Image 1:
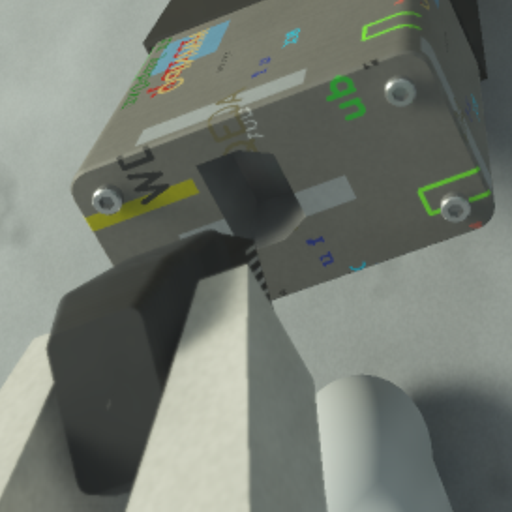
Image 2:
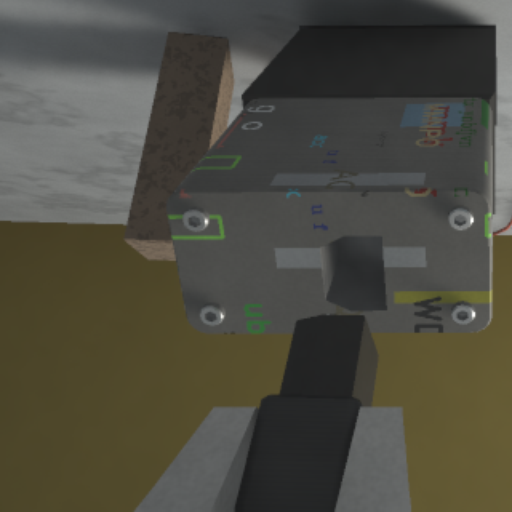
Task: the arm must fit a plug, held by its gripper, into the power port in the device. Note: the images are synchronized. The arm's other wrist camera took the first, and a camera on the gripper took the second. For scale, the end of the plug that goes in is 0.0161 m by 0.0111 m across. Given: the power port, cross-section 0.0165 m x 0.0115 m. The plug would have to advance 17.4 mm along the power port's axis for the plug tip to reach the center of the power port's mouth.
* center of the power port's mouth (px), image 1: (254, 198)
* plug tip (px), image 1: (228, 297)
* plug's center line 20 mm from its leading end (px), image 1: (161, 355)
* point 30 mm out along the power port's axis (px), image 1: (206, 366)
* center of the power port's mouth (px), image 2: (353, 274)
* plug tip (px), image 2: (338, 334)
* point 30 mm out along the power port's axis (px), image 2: (312, 407)
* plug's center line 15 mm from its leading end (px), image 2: (318, 439)
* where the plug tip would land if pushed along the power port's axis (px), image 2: (358, 266)
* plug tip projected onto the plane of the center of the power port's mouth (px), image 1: (253, 209)
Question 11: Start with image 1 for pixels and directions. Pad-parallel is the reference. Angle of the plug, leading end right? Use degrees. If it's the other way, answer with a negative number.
-2
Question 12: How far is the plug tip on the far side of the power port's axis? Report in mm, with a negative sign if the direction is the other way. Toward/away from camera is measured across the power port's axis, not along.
2
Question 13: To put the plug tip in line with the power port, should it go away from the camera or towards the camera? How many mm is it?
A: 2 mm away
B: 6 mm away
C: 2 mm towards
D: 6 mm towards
C
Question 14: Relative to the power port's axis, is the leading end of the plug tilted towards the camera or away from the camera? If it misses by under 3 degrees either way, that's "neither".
away
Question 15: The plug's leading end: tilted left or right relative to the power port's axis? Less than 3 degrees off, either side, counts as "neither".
right
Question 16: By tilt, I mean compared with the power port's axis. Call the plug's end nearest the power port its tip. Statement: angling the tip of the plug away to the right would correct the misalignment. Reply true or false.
false
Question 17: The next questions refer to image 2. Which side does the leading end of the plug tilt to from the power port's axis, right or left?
left
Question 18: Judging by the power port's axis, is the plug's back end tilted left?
no
